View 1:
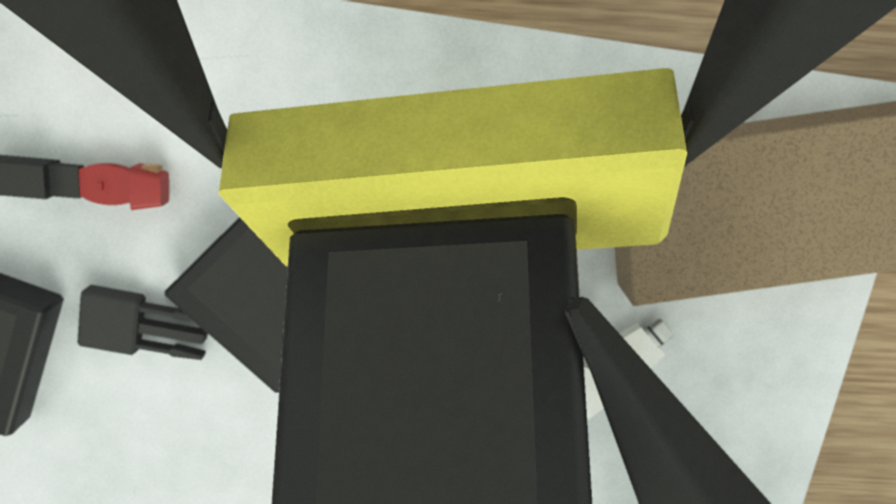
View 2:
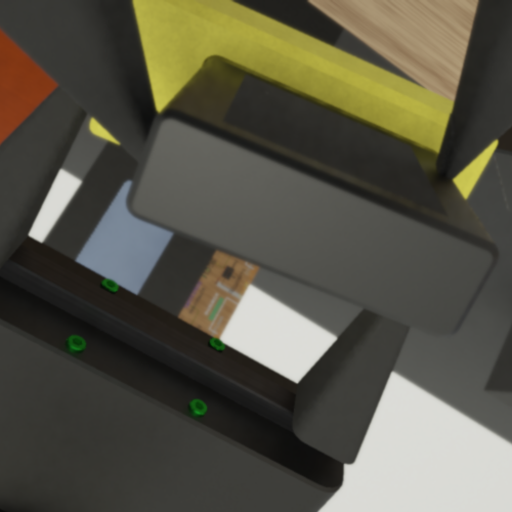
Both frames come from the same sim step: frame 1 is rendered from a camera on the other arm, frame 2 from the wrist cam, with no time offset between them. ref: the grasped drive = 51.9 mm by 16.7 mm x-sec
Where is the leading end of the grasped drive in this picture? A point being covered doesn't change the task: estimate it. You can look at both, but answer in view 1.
(434, 235)

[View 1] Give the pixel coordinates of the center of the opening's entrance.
(434, 229)

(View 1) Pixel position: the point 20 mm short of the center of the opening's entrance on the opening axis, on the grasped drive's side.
(434, 331)

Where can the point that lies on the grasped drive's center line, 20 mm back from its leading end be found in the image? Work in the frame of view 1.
(434, 341)

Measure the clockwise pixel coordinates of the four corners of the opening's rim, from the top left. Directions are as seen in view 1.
(282, 219), (576, 195), (577, 238), (314, 258)

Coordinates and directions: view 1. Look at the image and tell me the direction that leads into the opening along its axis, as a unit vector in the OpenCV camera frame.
[-0.01, -0.91, 0.41]

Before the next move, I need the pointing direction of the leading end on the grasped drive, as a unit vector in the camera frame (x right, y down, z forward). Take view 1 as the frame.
[0.00, -0.95, 0.32]

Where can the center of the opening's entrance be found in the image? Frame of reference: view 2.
(312, 142)

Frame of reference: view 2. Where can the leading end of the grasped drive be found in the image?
(312, 143)

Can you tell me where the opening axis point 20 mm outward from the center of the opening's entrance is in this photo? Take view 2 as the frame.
(307, 175)

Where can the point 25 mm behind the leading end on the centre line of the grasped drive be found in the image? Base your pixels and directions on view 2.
(313, 176)

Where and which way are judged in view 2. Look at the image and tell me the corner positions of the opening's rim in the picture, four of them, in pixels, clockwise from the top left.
(207, 49), (446, 155), (407, 226), (178, 129)

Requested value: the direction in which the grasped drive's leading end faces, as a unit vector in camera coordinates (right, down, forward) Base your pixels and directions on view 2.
[0.00, -0.37, 0.93]

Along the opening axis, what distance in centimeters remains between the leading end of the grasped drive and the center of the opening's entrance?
0.1 cm

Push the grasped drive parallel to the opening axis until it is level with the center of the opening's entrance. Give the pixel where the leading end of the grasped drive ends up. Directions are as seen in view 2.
(312, 141)

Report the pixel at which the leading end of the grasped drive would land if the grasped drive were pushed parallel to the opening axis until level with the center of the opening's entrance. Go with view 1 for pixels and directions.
(434, 229)

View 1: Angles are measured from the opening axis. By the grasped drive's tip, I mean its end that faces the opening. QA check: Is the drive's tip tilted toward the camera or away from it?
The tip is tilted 5° toward the camera.

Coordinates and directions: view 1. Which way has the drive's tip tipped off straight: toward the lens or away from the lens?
Toward the lens, by 5°.

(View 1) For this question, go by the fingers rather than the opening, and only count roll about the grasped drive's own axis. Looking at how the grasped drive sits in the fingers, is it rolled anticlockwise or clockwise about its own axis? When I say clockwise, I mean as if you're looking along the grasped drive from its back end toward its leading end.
Clockwise
